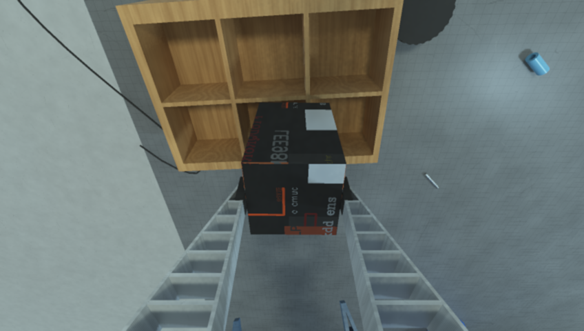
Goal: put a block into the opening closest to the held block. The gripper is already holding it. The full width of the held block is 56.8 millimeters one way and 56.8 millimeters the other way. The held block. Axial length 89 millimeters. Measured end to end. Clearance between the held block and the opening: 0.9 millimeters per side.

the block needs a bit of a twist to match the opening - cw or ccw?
ccw
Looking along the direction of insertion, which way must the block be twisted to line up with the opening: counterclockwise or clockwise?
counterclockwise
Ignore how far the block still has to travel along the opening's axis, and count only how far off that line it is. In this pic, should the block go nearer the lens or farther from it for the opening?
Farther
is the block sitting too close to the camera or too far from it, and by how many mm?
too close to the camera, 3.3 mm
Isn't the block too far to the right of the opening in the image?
Yes
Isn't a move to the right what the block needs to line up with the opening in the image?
No
